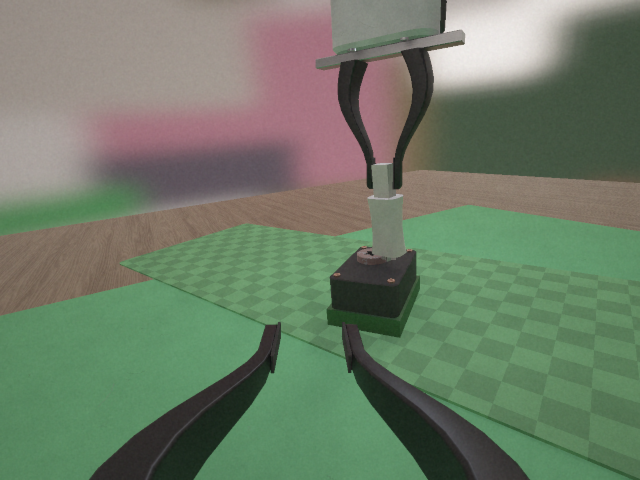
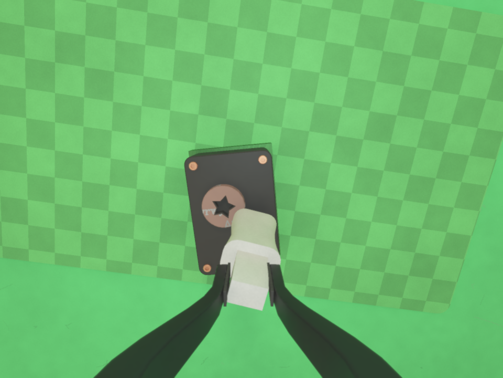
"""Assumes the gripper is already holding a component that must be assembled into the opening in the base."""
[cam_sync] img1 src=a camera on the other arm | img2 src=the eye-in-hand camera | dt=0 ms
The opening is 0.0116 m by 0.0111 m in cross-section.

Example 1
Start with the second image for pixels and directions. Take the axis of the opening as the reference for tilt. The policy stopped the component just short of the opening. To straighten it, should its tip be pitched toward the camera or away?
Its tip should be pitched away from the camera.
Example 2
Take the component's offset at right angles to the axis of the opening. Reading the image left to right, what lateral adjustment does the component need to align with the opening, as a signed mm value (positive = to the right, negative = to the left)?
-19.0 mm
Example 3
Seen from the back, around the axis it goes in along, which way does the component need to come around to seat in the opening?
Counterclockwise
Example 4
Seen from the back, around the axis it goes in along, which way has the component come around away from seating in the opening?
Clockwise
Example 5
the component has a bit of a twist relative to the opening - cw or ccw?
cw
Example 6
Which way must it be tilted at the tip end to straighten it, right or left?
left
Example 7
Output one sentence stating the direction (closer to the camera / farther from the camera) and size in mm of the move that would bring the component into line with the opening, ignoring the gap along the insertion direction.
Move it 6.0 mm closer to the camera.
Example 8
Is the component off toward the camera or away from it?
away
